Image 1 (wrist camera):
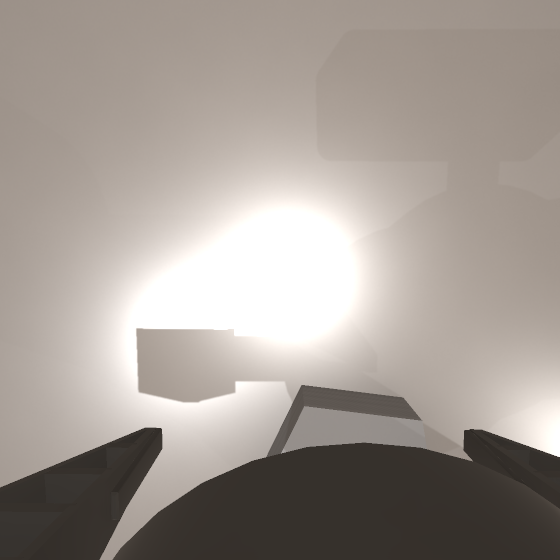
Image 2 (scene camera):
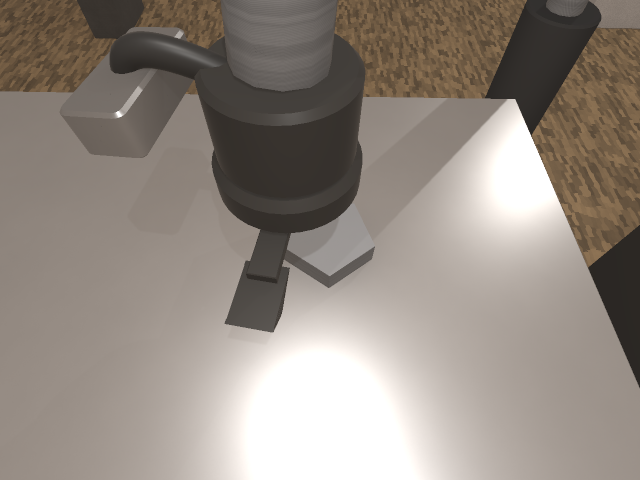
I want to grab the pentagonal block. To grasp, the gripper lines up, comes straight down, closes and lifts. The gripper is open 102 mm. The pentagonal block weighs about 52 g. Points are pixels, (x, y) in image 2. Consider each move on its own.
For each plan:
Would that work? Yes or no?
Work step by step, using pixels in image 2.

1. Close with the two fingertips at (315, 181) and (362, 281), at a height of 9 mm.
Way in: clear.
The fingers overlap it by 10 mm from their tips.
Width at the pads: 54 mm
Once gripped, the pads press on it about 20° from head-on.
Weight: about 52 g
Center of mass: (328, 240), 11 mm horizontally from the middle of where it's gripped
The pads can hold that.
Answer: Yes

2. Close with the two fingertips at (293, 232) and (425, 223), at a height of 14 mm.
Way in: a finger hits the pentagonal block at (291, 233).
Answer: No

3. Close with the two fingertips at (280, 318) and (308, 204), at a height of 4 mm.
Way in: clear.
The fingers overlap it by 15 mm from their tips.
Width at the pads: 45 mm
Once gripped, the pads press on it about 20° from head-on.
Weight: about 52 g
Center of mass: (328, 240), 22 mm horizontally from the middle of where it's gripped
The pads can hold that.
Answer: Yes
